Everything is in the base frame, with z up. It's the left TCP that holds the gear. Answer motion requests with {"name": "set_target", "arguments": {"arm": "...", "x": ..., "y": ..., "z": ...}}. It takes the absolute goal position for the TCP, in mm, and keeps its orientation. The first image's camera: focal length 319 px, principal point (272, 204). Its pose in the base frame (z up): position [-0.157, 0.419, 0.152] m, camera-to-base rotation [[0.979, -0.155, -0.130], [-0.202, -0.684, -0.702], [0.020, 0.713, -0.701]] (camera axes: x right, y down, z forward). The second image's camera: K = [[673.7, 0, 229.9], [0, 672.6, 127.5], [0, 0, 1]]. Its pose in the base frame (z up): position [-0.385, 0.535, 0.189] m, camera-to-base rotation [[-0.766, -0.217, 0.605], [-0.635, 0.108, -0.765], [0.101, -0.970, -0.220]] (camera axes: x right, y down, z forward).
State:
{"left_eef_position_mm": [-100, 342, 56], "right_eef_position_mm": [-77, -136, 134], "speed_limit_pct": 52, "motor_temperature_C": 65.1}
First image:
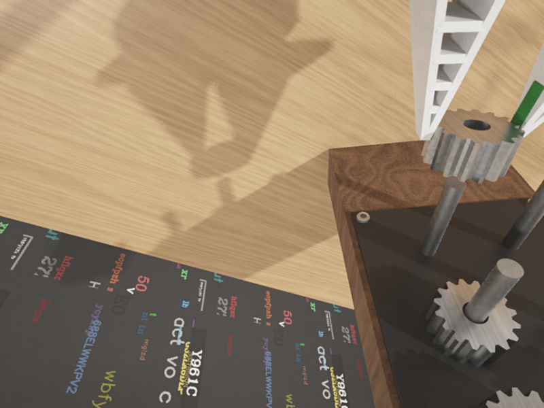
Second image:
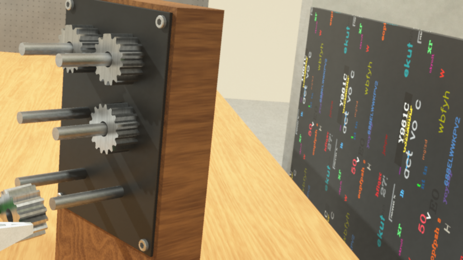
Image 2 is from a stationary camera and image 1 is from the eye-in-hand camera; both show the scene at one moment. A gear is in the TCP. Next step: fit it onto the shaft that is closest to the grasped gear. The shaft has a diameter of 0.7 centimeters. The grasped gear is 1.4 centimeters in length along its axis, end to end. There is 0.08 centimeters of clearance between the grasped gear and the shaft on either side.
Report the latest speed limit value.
52%
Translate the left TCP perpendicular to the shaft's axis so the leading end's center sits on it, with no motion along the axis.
{"name": "set_target", "arguments": {"arm": "left", "x": -100, "y": 342, "z": 57}}
